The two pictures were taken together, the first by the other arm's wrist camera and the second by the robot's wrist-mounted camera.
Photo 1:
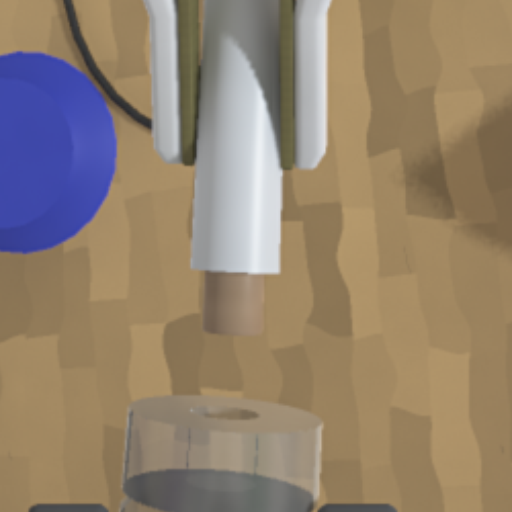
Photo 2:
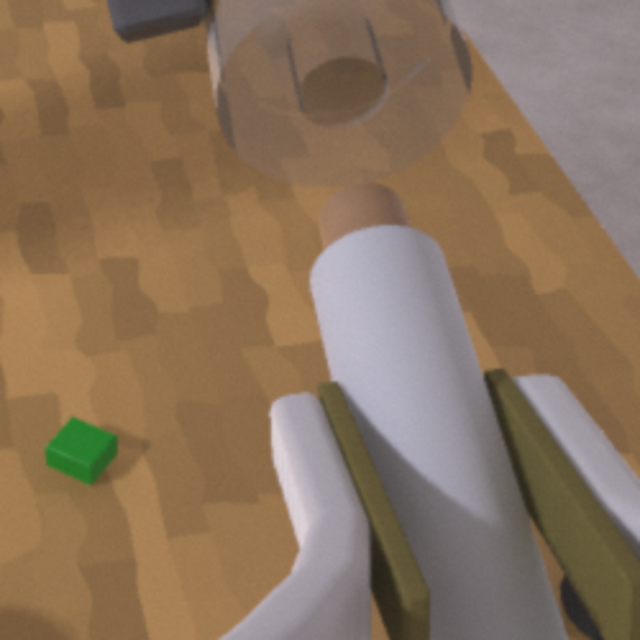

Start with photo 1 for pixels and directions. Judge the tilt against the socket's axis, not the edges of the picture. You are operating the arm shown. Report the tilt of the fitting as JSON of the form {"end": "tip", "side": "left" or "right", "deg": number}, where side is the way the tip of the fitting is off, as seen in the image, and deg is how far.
{"end": "tip", "side": "right", "deg": 2}
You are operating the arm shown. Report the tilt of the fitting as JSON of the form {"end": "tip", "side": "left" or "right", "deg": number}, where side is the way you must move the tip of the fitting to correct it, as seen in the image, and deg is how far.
{"end": "tip", "side": "left", "deg": 2}
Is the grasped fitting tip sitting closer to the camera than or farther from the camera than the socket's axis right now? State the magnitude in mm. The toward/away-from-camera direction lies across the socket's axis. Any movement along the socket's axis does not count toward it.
Farther, 6 mm
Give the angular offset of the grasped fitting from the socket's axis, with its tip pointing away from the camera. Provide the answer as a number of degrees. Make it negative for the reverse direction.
-1
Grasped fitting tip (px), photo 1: (232, 332)
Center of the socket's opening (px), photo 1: (225, 412)
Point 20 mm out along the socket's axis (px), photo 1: (238, 218)
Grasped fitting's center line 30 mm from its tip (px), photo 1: (243, 70)
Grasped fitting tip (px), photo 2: (360, 213)
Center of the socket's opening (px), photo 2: (342, 93)
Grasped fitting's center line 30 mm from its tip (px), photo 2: (446, 526)
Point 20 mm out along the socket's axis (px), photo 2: (385, 268)
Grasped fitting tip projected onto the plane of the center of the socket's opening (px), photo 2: (346, 152)
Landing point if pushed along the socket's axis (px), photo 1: (227, 402)
